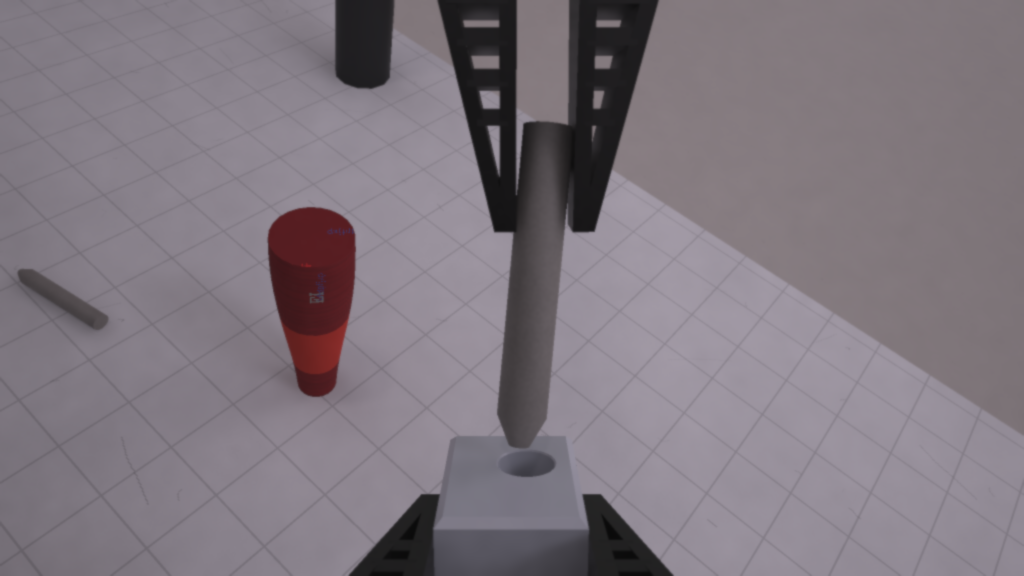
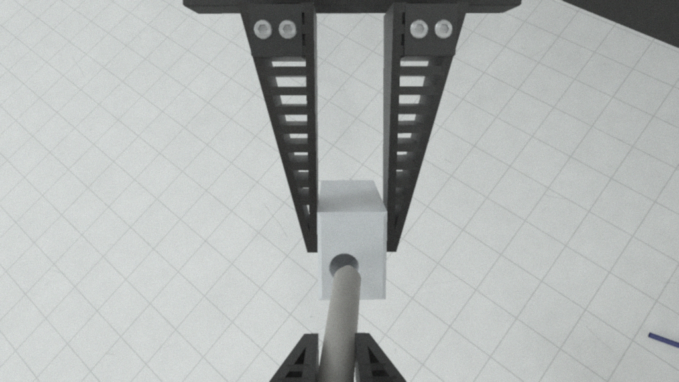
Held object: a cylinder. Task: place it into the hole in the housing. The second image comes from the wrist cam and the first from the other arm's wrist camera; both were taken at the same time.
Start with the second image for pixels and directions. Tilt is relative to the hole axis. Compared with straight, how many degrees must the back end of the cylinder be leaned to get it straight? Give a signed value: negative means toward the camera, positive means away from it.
-9.6°

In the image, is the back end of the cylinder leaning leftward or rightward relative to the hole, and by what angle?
Leftward, 5.9°

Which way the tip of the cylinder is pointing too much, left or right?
It points too much to the right.

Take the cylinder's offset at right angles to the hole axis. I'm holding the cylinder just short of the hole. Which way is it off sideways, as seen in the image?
Right.
